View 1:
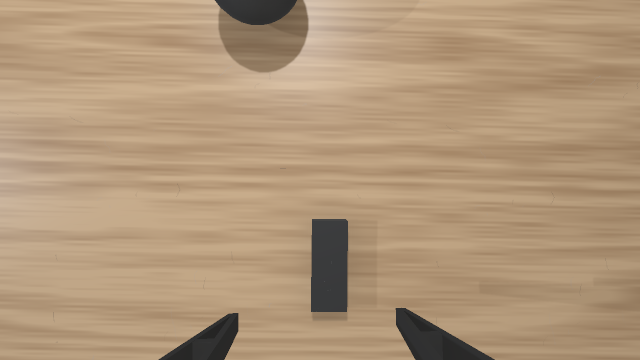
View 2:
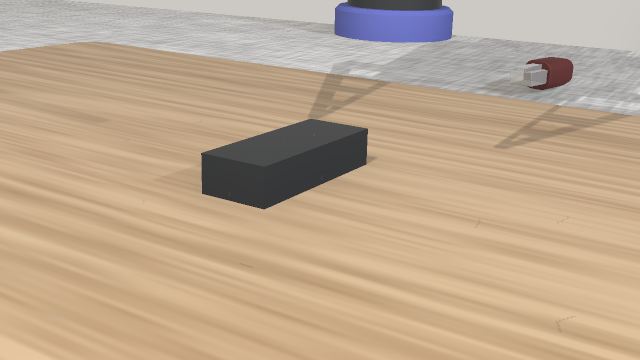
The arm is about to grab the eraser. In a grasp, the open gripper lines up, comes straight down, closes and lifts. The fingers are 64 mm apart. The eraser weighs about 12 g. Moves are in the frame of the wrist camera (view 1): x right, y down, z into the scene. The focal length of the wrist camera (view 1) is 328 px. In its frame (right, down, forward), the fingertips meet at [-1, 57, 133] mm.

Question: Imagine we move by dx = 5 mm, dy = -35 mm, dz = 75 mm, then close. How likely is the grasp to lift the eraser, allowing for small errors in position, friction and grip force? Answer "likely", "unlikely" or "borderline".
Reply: borderline

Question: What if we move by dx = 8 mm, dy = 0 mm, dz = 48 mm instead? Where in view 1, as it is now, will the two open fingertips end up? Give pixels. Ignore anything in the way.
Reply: [275, 283] and [390, 280]

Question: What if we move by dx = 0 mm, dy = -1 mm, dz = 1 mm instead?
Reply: [238, 318] and [395, 313]
